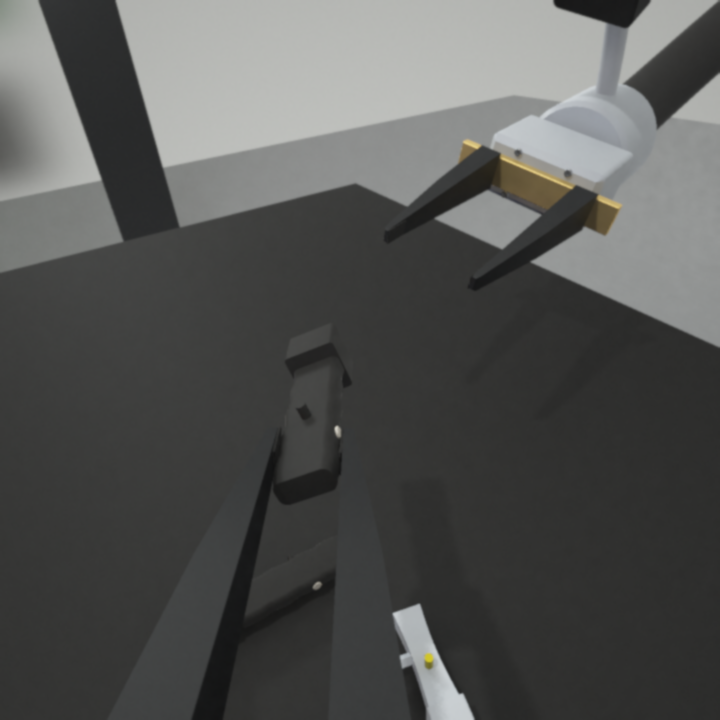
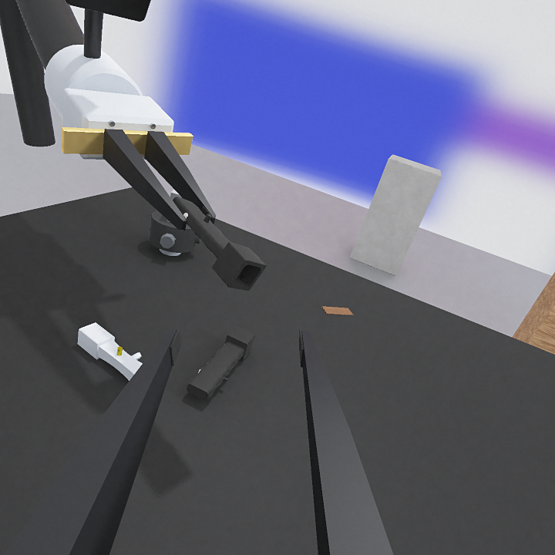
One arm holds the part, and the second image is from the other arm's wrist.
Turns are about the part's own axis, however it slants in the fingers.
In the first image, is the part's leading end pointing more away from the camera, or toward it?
Away
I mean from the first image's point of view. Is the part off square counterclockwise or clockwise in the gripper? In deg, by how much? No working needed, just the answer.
Counterclockwise, 24°
